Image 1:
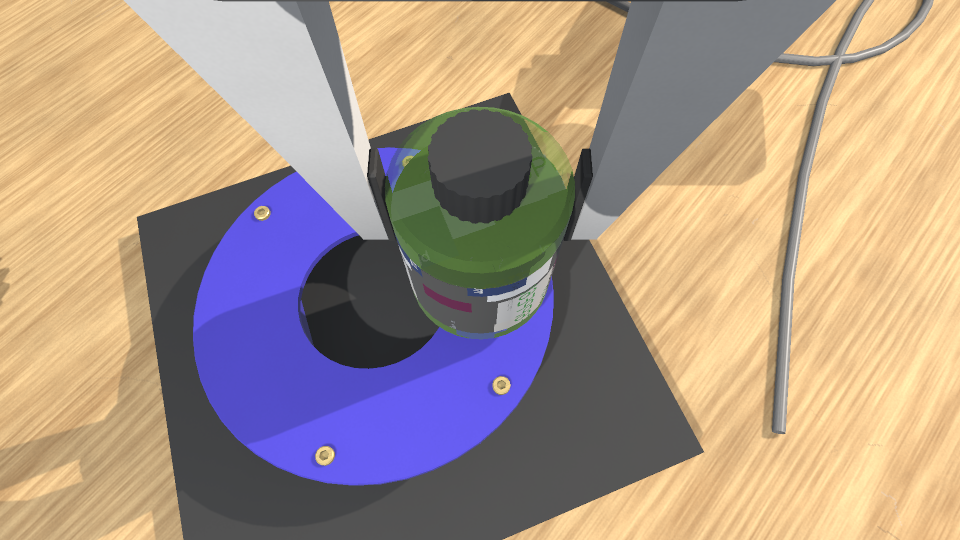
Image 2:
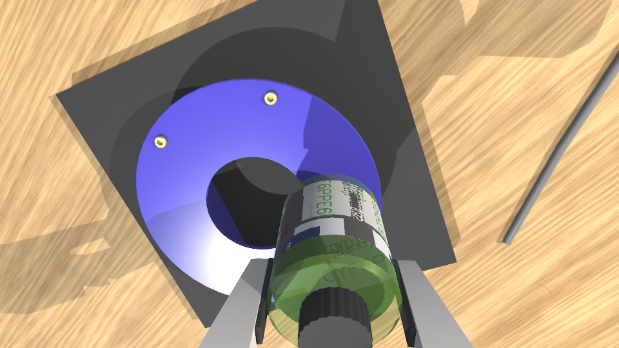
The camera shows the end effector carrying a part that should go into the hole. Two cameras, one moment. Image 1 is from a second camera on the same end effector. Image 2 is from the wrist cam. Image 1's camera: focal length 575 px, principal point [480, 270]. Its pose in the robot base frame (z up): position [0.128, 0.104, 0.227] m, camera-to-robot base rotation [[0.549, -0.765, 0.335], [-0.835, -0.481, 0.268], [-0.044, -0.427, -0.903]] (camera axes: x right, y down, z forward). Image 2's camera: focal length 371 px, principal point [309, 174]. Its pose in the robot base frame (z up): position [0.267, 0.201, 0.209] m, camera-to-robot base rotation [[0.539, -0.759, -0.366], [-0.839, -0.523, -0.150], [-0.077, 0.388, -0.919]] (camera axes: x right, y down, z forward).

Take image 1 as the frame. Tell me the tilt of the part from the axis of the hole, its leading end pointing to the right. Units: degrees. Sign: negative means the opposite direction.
-1
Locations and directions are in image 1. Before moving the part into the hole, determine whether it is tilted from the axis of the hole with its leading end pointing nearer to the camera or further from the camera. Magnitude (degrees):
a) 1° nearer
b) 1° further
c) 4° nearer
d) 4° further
d
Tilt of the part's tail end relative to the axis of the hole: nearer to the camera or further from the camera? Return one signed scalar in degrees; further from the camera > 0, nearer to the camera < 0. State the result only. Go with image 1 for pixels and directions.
-4
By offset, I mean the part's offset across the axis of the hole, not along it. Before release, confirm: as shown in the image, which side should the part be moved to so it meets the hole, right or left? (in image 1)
Left
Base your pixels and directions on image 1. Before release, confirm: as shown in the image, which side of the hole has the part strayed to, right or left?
Right
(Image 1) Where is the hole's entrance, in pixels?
[373, 294]
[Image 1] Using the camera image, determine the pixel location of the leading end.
[480, 274]
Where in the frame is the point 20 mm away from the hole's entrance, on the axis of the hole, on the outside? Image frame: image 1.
[360, 270]
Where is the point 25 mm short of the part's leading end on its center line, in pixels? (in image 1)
[480, 243]
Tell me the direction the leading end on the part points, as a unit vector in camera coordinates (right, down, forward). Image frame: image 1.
[0.00, 0.37, 0.93]
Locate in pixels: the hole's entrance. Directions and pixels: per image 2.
[257, 205]
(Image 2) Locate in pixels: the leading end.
[330, 213]
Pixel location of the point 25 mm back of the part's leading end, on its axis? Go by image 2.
[331, 245]
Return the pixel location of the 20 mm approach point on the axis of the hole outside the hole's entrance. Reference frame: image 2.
[248, 225]
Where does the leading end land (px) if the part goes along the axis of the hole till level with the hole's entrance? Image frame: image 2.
[331, 204]
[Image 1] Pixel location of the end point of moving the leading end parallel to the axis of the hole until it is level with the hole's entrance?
[481, 286]
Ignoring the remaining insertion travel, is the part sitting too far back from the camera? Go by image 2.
No.
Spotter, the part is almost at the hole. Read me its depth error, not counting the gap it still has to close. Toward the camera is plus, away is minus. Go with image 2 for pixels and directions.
+11.4 mm
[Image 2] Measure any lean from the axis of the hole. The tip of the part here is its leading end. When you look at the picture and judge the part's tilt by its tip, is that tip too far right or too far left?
The tip is too far left.
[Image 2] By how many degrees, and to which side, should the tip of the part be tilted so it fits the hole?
3° to the right
